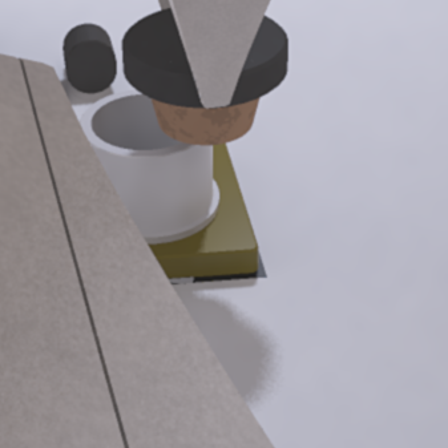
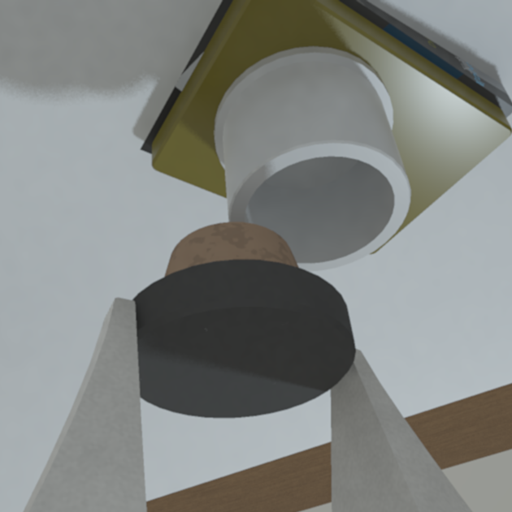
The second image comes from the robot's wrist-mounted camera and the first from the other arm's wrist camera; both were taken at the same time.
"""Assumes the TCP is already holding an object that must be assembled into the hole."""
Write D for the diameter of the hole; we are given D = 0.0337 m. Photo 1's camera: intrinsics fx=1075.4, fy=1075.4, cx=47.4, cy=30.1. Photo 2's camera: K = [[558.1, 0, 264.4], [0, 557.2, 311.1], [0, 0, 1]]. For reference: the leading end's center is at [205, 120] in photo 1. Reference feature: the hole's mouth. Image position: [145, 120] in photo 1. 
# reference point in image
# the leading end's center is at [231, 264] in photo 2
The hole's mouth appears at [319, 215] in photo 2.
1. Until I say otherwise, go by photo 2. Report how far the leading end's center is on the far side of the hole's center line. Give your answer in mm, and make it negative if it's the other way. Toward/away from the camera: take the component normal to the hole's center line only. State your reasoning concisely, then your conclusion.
Photo 2: leading end at [231, 264], hole at [319, 215]
Photo 1: leading end at [205, 120], hole at [145, 120]
Let g be the gap along the axis, d the offset away from photo 2's camera, and s the offset to the right in photo 2
s ≈ -21.1 mm
In photo 2 it looks 6.5 mm out along the axis: 0.73 g + 0.68 d + 0.08 s = 6.5
In photo 1 it looks 17.7 mm across the axis (right is positive): 0.73 d - 0.68 s = 17.7
Solving: g = 6.9 mm, d = 4.6 mm
So: 4.6
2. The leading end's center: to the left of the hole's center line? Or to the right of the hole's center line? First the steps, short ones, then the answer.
Leading end at [231, 264], hole at [319, 215]
Gap along the axis ≈ 6.9 mm
Pushed straight in, it lands at [229, 241]
Its miss has a component of 92.4 px to the left
Scale that way ≈ 4.38 px/mm
Offset = 92.4 / 4.38 = 21.1 mm
So: left
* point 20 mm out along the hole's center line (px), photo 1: [142, 63]
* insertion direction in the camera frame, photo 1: [0.08, 0.90, 0.44]
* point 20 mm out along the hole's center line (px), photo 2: [333, 286]
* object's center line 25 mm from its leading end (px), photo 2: [238, 361]
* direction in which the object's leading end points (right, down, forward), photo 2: [-0.09, -0.82, 0.56]
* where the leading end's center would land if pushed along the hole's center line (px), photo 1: [205, 140]
